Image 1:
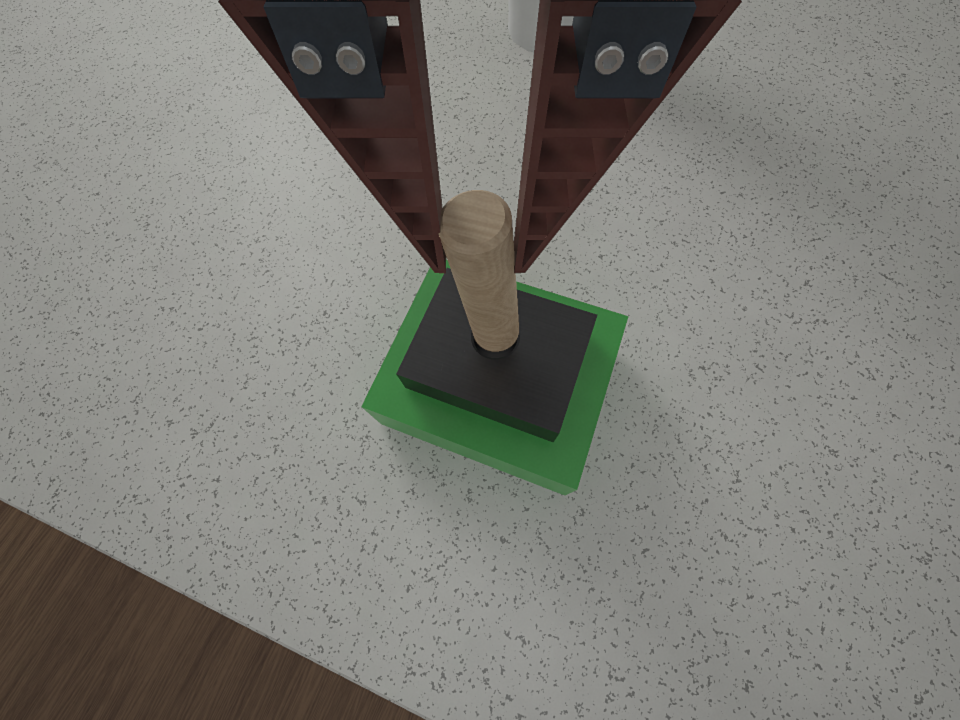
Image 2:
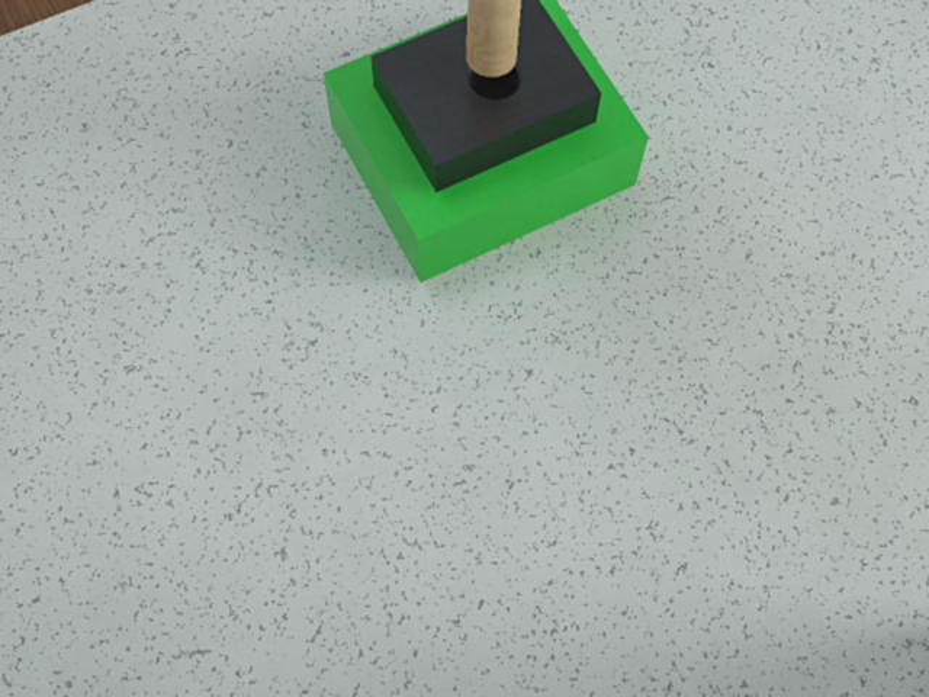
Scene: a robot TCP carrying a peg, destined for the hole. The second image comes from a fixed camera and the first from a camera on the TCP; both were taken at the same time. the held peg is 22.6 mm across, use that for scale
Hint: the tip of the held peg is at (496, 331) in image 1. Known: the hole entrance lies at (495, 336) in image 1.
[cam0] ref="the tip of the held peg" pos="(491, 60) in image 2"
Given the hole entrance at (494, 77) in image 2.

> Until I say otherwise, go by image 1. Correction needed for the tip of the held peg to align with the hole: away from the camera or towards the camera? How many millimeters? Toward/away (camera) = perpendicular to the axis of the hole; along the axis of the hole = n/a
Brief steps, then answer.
Image 1: bottom at (496, 331), hole at (495, 336)
Image 2: bottom at (491, 60), hole at (494, 77)
Let g be the gap along the axis, d the offset away from image 1's camera, and s the offset to the right in image 1
s ≈ 0.5 mm
In image 1 it looks 2.6 mm out along the axis: 0.41 g + 0.91 d = 2.6
In image 2 it looks 7.3 mm out along the axis: 0.59 g - 0.5 d - 0.63 s = 7.3
Solving: g = 11.1 mm, d = -2.1 mm
=> 2.1 mm away

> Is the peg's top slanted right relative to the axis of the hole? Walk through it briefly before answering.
Bottom at (496, 331)
50 mm back along its center line: (486, 283)
If it were straight, that would be at (495, 276)
The difference has a component of 9.2 px left
At about 2.6 px/mm, that's 9.2 / 2.6 = 3.5 mm
Its top leans asin(3.5 / 50) = 4° that way, so its bottom points right
=> no
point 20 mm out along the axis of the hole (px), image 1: (495, 319)
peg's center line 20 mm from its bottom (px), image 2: (492, 28)
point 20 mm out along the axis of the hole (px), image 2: (496, 50)
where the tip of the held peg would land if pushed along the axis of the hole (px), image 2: (490, 75)
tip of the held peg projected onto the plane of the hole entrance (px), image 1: (496, 340)
